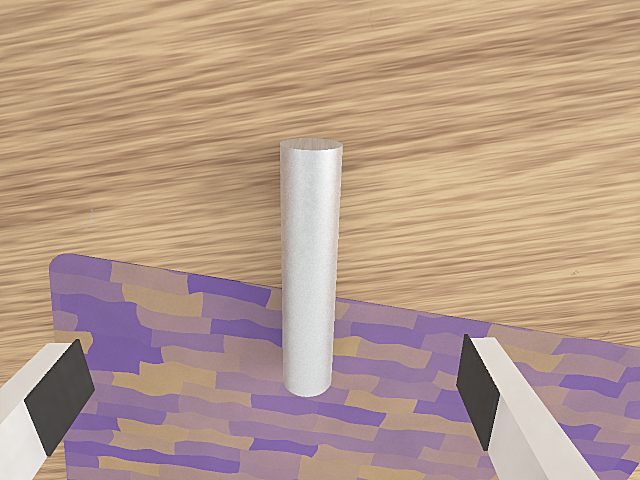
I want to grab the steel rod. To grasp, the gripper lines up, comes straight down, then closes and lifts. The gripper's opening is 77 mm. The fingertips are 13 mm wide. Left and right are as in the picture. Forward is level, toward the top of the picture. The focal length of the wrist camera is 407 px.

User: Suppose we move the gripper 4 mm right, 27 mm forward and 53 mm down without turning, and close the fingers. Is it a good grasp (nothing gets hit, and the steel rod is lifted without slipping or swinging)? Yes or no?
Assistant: Yes

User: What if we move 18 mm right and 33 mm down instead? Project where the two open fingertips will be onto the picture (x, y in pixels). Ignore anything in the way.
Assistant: [212, 283] and [486, 280]
